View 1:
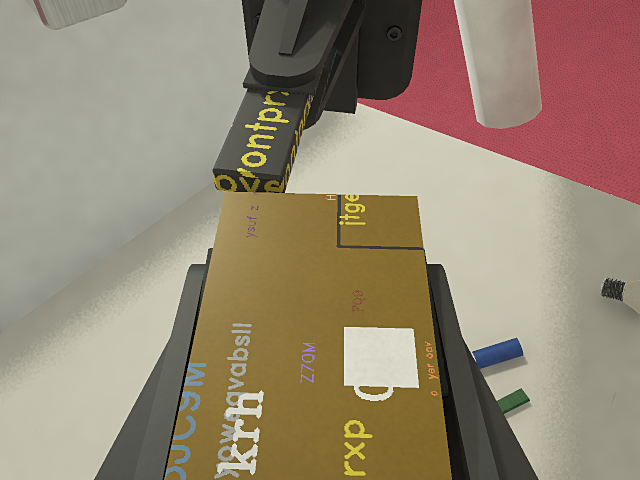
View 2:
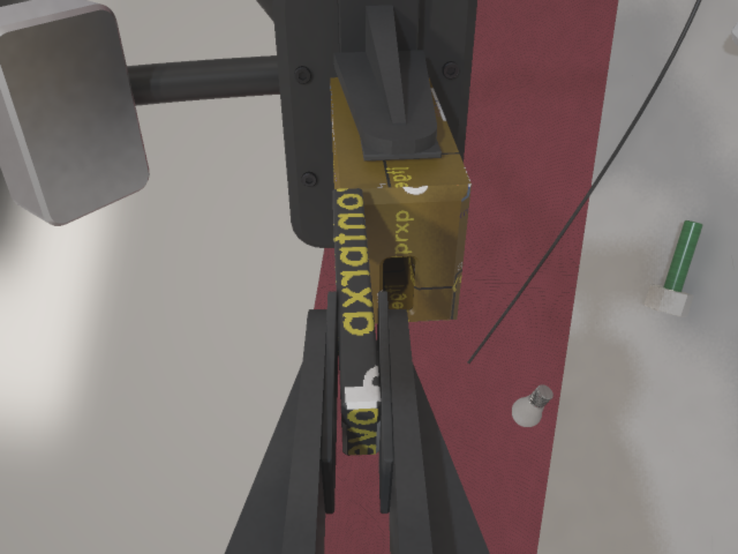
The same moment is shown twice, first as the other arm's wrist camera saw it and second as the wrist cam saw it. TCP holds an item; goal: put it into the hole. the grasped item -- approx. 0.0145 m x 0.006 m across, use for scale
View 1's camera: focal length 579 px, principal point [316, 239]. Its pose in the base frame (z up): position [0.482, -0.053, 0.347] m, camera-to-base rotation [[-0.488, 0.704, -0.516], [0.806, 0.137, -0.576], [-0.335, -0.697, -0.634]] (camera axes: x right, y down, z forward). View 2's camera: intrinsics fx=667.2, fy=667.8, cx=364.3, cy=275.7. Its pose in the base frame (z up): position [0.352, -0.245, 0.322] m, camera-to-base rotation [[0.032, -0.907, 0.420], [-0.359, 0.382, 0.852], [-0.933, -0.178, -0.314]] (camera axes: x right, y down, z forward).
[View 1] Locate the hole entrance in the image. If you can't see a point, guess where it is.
[348, 230]

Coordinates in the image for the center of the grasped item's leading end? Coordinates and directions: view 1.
[247, 185]

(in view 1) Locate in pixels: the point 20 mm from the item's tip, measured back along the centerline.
[269, 125]

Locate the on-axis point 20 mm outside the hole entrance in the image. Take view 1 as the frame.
[348, 169]

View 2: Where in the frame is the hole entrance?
[398, 287]

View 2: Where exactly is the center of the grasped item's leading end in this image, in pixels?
[347, 214]

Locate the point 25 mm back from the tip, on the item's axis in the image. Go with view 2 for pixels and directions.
[353, 305]

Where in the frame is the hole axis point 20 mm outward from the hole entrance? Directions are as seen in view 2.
[410, 349]

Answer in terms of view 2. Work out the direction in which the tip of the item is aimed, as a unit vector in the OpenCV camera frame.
[-0.06, -0.71, 0.70]

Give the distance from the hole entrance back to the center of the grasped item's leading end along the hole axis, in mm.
1.0

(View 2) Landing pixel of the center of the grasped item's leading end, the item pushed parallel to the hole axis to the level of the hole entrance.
[347, 212]

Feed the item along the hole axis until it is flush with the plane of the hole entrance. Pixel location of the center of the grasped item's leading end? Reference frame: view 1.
[247, 188]

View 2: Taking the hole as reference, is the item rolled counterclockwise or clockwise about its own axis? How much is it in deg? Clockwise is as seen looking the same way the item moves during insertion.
0°

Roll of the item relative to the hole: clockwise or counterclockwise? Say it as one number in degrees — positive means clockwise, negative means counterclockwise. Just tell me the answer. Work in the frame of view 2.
0

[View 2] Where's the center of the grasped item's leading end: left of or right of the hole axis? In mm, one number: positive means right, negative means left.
-8.6

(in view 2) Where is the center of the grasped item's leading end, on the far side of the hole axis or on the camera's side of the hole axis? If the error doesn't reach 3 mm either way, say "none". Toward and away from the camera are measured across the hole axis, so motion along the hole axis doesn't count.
Camera's side

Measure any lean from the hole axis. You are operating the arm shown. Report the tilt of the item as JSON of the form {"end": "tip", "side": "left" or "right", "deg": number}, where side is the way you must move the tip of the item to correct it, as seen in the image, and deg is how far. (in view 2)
{"end": "tip", "side": "left", "deg": 2}

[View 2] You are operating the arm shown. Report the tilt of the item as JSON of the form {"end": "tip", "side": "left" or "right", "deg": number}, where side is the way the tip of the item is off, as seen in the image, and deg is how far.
{"end": "tip", "side": "right", "deg": 2}

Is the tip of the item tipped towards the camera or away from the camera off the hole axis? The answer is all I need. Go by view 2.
Towards

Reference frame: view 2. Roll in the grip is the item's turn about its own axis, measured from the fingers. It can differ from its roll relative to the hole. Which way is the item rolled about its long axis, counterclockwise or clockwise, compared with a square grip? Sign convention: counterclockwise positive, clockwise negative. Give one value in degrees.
0

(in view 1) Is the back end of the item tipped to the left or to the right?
right
